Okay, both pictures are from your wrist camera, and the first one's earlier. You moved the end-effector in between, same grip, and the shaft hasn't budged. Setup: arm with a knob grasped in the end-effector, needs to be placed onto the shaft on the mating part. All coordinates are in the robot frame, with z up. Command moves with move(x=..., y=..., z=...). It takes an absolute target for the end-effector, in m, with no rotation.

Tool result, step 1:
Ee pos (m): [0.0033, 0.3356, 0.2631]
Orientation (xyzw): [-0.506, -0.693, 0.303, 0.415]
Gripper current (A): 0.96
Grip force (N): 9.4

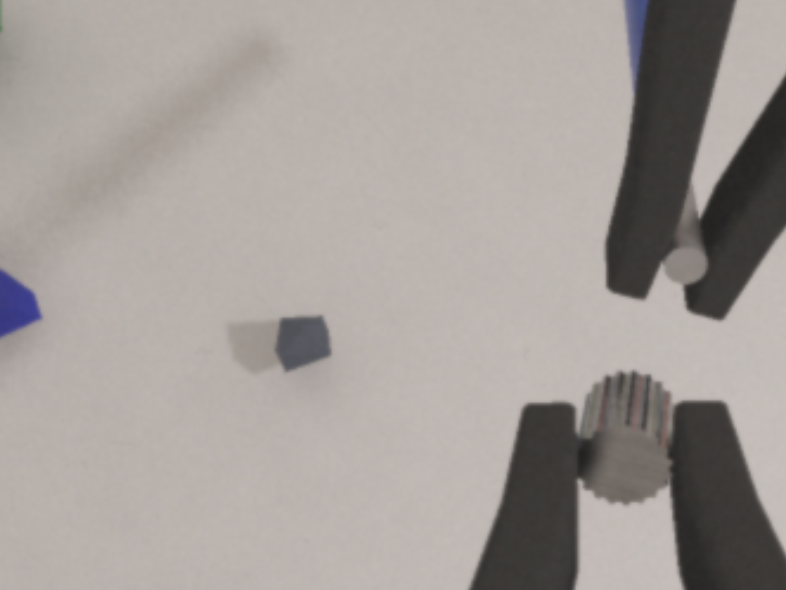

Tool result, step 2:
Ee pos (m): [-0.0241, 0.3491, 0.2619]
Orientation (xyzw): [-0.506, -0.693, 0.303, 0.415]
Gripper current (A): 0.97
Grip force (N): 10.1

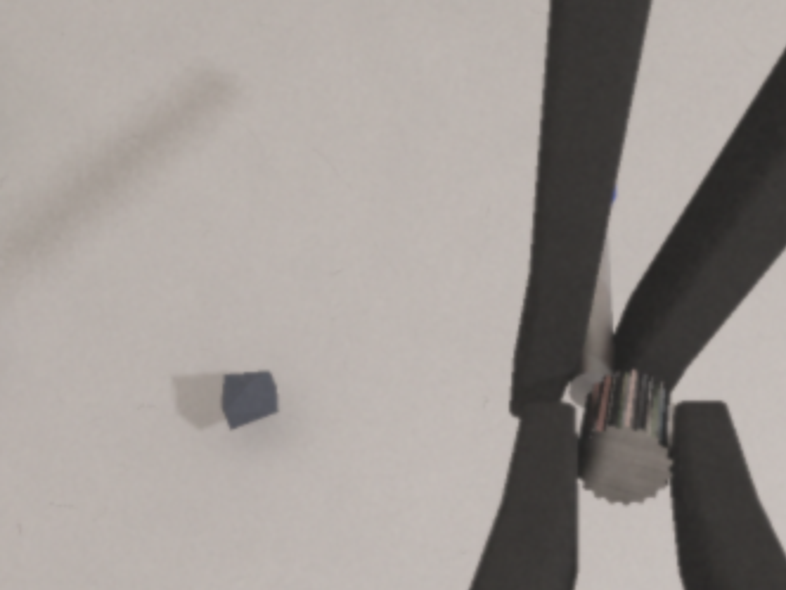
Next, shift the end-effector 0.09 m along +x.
move(x=0.0659, y=0.3491, z=0.2619)
